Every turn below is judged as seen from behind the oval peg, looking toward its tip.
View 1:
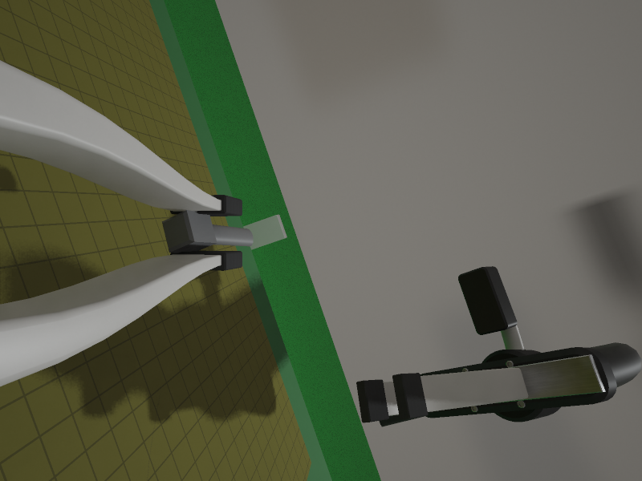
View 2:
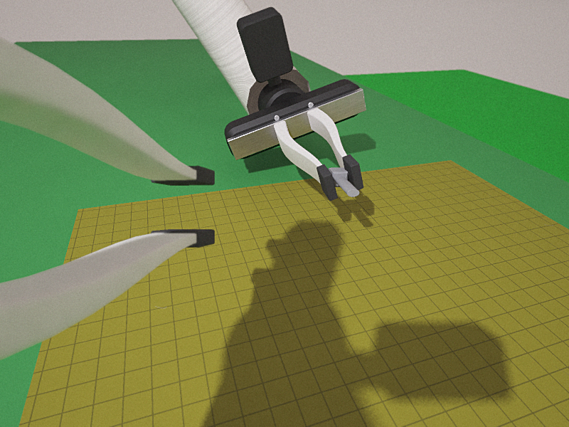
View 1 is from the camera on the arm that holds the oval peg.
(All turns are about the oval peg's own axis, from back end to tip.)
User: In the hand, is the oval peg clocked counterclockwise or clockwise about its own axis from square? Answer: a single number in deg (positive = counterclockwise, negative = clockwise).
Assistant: 19

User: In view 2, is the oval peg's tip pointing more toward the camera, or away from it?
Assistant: Toward
